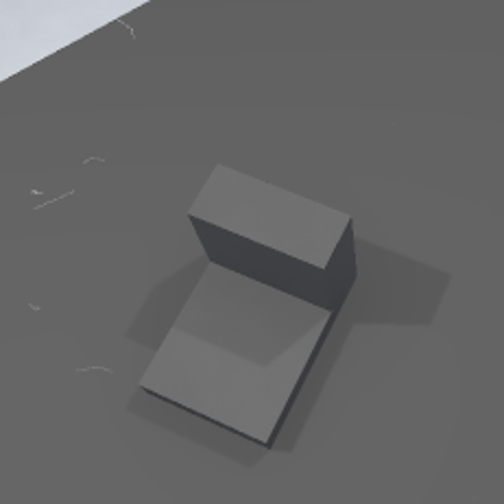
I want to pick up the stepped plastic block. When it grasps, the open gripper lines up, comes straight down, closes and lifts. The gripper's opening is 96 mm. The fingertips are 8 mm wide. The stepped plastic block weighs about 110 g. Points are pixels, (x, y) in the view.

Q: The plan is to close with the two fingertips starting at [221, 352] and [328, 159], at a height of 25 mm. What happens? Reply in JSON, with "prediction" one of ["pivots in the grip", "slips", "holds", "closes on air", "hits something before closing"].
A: {"prediction": "holds"}
